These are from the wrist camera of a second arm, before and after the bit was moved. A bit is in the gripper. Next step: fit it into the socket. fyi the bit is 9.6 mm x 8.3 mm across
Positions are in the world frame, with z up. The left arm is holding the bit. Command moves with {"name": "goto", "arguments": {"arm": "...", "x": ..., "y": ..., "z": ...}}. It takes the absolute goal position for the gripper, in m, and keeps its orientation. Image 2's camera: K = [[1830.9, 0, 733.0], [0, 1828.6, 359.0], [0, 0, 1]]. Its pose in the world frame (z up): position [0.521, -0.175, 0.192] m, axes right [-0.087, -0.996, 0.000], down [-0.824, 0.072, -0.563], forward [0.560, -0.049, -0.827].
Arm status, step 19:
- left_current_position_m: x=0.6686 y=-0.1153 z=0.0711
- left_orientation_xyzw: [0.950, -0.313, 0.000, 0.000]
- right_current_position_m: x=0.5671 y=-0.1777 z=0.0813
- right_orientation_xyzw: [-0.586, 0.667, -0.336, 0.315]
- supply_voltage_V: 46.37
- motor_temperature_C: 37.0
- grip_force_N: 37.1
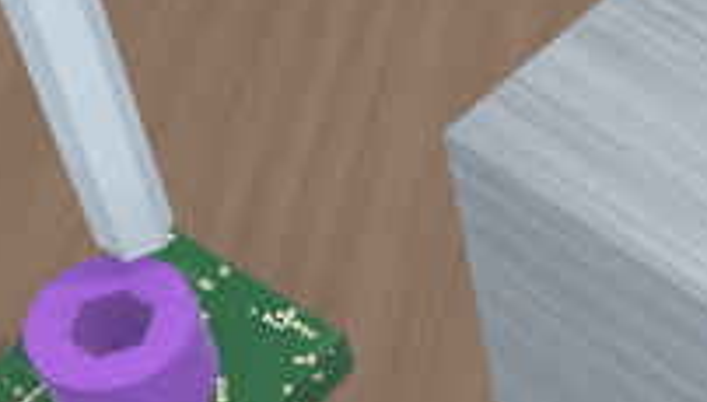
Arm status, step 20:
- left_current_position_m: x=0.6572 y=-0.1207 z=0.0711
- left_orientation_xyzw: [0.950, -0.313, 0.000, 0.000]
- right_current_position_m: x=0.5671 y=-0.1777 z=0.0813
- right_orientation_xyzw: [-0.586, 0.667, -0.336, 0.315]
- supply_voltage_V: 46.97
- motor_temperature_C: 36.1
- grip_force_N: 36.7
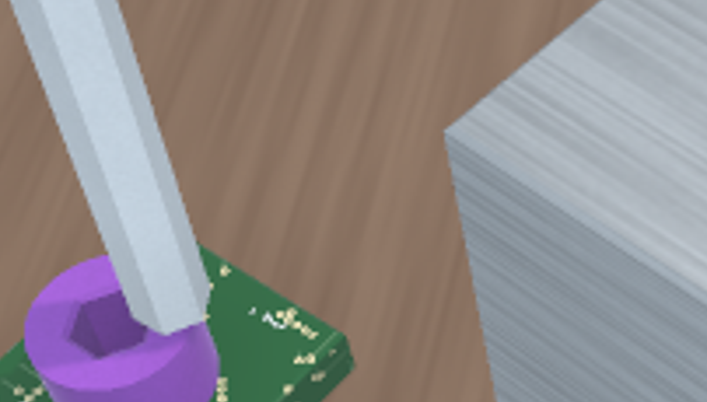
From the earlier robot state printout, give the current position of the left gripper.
x=0.6572 y=-0.1207 z=0.0711
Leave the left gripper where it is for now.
{"name": "goto", "arguments": {"arm": "left", "x": 0.6572, "y": -0.1207, "z": 0.0711}}
